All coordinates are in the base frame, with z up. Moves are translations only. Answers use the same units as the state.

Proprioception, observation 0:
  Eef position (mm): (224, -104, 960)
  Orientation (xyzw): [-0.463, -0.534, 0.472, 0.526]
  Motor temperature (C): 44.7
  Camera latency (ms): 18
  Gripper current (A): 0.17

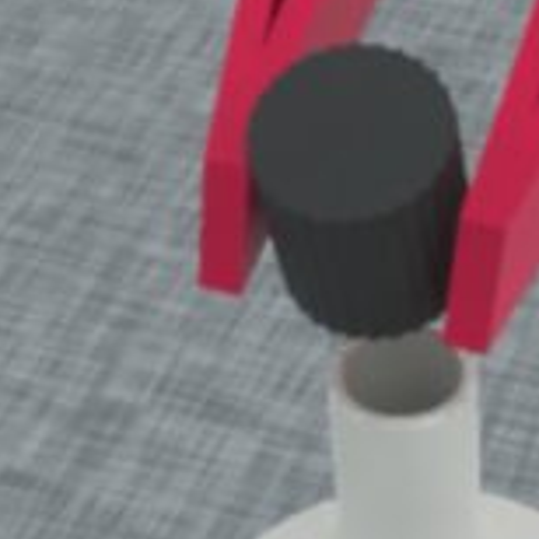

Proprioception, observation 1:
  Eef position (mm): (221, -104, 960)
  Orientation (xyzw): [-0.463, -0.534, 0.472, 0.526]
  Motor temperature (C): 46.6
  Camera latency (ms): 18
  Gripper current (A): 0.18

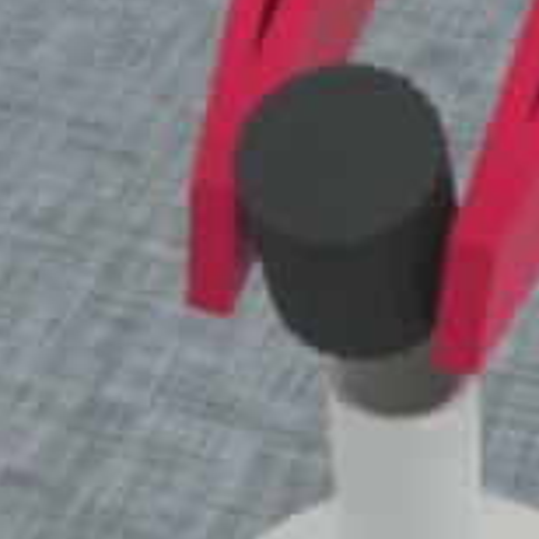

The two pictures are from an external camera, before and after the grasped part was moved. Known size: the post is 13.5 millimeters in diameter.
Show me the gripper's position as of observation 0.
(224, -104, 960)
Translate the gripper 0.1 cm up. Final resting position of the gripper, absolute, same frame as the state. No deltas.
(221, -104, 961)
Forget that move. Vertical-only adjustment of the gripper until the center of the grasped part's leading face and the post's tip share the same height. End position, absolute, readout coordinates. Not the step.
(221, -104, 950)
